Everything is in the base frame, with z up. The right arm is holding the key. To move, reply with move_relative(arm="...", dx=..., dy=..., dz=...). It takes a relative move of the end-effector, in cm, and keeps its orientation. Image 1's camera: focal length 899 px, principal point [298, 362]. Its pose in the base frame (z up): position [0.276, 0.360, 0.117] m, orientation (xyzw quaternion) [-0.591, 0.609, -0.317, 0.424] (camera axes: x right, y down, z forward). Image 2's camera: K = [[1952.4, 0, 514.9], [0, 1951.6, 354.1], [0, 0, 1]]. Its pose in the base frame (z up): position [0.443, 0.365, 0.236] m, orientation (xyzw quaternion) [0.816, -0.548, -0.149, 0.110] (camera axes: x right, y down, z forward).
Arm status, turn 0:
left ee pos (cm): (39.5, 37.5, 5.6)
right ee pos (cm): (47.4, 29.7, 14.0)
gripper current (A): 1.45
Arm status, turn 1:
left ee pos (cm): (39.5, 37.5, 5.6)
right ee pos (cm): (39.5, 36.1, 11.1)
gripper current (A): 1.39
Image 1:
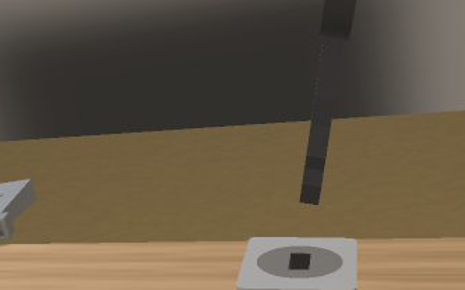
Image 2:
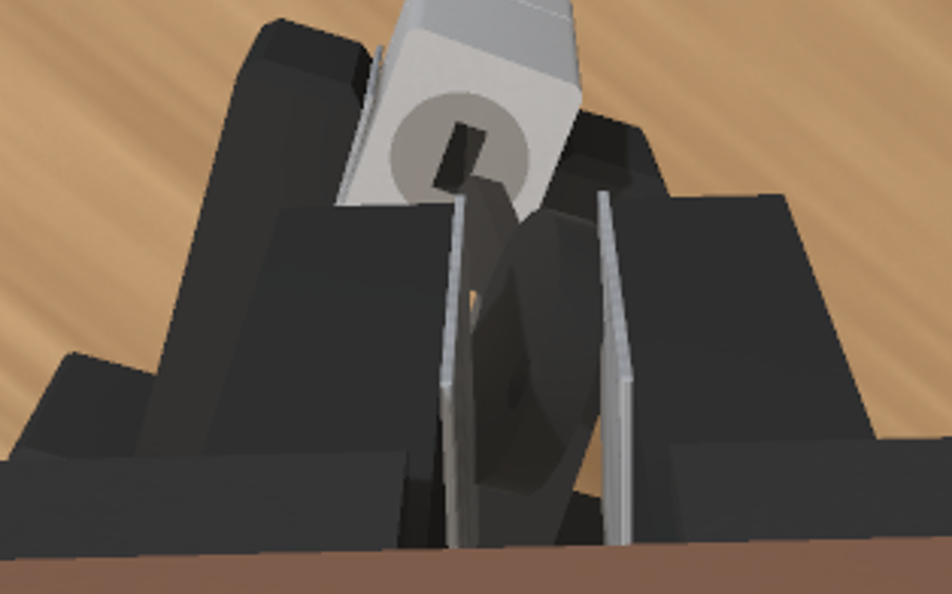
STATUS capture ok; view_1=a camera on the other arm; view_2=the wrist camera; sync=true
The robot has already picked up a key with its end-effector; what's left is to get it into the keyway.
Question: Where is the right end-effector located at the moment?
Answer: (39.5, 36.1, 11.1)
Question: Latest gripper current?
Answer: 1.39 A
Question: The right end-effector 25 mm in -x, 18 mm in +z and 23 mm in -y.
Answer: move_relative(arm="right", dx=-2.5, dy=-2.3, dz=1.8)
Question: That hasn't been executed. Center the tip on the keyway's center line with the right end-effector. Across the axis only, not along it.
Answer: move_relative(arm="right", dx=0.0, dy=0.1, dz=0.0)
